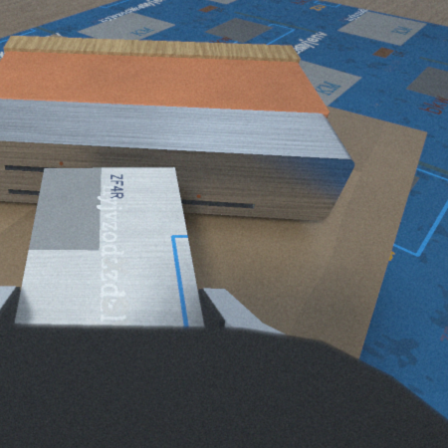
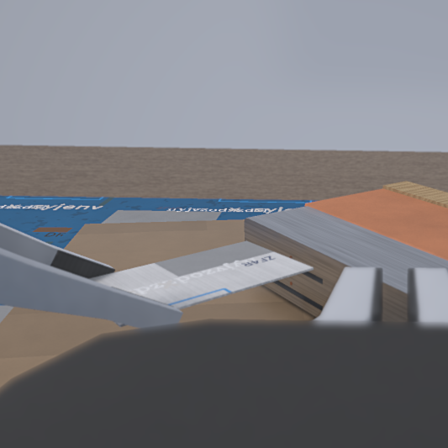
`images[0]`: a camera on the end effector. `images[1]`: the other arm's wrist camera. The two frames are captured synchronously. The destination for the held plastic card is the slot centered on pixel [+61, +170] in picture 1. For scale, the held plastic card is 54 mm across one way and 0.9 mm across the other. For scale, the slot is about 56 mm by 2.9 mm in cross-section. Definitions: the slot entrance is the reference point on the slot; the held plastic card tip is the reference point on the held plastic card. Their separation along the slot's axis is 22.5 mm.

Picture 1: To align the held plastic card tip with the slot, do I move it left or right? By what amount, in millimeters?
Left, 21 mm
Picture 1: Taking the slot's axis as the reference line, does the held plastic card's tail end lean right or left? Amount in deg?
Right, 2.8 degrees
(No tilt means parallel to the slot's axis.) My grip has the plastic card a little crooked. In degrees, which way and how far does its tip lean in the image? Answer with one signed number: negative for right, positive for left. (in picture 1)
2.8°
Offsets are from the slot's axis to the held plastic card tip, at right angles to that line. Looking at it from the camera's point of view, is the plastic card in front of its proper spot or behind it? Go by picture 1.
front
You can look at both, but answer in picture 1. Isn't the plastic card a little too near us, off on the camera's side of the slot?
Yes
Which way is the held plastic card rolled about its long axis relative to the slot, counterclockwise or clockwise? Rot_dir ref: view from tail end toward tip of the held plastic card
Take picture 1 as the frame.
Counterclockwise
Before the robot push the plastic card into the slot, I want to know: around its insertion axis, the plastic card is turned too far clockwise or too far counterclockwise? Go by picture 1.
Too far counterclockwise
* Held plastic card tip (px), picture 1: (108, 168)
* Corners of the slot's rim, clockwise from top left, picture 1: (4, 165), (119, 171), (119, 176), (5, 170)
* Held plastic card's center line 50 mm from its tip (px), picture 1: (108, 254)
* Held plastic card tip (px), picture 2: (278, 254)
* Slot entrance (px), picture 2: (291, 265)
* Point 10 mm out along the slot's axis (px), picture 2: (275, 269)
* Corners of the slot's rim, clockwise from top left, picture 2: (263, 248), (322, 279), (322, 284), (263, 252)
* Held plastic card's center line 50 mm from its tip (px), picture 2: (179, 280)
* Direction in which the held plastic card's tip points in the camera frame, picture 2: [0.74, -0.17, 0.65]
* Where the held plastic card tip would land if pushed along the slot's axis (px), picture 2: (317, 244)
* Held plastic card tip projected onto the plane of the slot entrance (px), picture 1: (111, 140)
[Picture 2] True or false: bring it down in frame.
True
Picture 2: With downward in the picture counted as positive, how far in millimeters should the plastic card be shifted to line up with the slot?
+7 mm
